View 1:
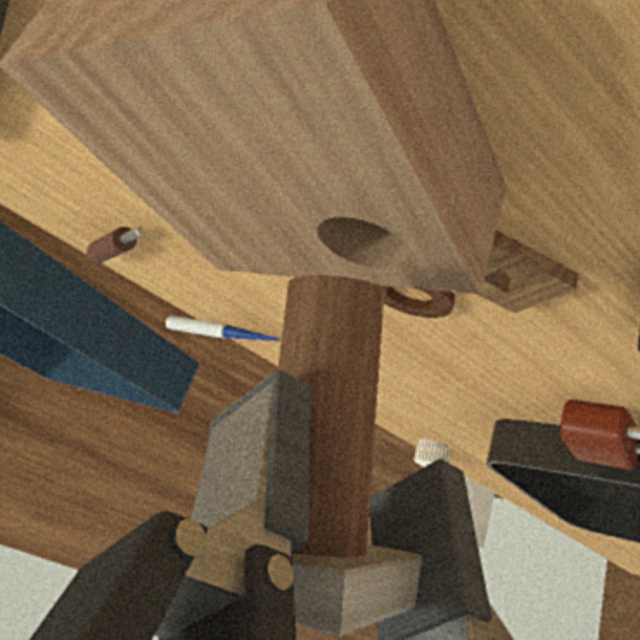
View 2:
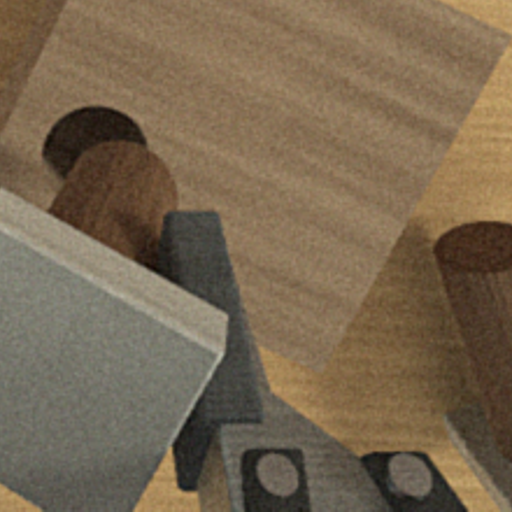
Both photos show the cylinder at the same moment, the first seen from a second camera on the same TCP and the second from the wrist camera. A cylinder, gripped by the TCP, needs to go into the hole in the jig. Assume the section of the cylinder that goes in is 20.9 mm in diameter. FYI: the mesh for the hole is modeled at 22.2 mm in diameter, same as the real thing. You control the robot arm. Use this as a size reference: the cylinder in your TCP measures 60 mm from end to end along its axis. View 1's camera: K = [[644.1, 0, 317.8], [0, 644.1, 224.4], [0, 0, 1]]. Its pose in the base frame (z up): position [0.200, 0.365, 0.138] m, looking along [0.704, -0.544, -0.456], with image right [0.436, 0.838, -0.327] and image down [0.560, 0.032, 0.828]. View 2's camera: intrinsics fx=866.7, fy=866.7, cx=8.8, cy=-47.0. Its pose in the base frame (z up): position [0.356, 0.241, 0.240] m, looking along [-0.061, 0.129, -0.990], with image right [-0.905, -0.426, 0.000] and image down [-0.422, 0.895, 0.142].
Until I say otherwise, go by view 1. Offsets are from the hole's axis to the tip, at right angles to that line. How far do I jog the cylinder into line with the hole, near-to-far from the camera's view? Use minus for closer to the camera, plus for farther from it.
+3 mm
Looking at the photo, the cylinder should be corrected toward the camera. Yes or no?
No
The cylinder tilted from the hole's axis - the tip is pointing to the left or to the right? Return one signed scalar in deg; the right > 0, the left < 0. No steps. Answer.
-14
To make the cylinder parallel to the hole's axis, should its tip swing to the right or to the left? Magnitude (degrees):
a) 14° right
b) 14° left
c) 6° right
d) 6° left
a
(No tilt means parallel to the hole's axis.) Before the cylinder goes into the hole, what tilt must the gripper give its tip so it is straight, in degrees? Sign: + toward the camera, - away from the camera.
-9°
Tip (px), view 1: (336, 288)
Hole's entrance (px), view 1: (362, 244)
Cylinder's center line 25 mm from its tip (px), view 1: (324, 407)
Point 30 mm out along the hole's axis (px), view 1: (320, 365)
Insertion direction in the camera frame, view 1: [0.33, -0.83, 0.46]
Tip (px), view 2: (122, 194)
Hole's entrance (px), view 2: (95, 157)
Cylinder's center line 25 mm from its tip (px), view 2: (97, 255)
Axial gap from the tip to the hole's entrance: 14 mm
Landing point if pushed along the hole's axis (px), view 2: (113, 165)
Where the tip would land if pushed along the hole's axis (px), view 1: (355, 234)
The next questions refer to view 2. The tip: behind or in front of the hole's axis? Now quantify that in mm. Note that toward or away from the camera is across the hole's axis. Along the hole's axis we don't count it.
3 mm behind
